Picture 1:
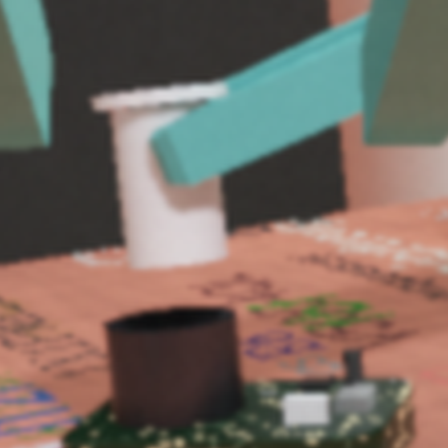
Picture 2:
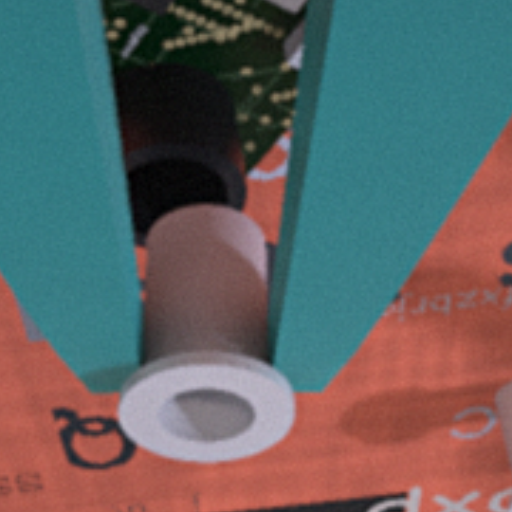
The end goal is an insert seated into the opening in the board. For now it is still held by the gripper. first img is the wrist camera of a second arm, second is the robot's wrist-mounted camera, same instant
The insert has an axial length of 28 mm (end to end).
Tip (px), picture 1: [178, 261]
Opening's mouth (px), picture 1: [170, 318]
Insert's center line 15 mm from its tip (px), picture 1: [168, 169]
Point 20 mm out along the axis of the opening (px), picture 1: [157, 198]
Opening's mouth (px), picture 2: [169, 199]
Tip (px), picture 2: [205, 245]
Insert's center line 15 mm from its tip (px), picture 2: [206, 333]
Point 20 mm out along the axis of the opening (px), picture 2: [180, 312]
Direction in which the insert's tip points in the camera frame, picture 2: [-0.01, -0.83, 0.56]
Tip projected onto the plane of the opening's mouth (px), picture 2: [199, 191]
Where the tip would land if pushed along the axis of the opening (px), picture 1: [184, 321]
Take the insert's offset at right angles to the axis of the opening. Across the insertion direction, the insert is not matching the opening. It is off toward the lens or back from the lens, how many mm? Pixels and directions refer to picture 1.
Toward the lens, 3.8 mm.
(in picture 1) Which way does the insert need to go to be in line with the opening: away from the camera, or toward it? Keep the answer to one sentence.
It needs to go away from the camera.
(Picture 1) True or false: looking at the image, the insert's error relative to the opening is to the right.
True
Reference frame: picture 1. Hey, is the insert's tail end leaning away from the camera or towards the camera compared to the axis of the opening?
Away
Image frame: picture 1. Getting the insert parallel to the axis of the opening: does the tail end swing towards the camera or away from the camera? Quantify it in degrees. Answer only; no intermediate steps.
5 degrees towards
